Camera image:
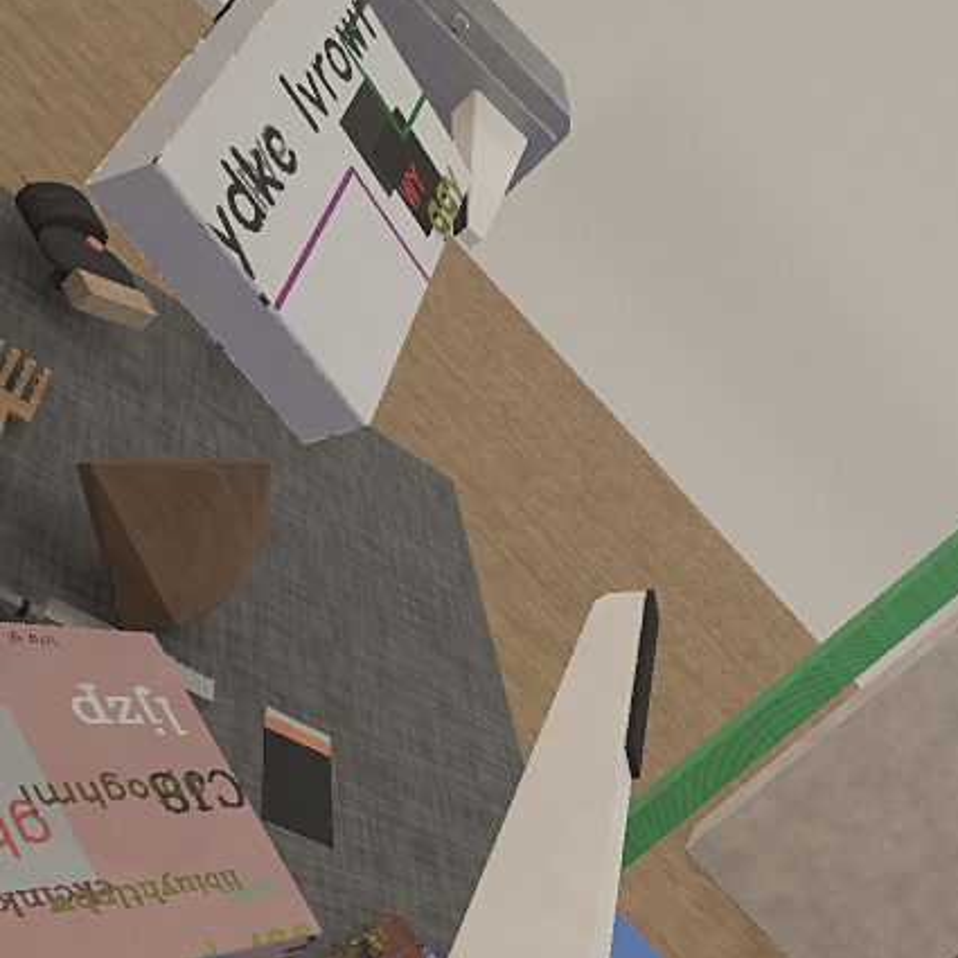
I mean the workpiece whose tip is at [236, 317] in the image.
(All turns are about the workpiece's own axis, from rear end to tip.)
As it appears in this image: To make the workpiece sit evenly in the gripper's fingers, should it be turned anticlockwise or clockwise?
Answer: Anticlockwise
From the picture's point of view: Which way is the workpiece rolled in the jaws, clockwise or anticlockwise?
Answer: Clockwise
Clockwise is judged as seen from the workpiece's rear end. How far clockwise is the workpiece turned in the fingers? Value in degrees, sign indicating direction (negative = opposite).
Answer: -18
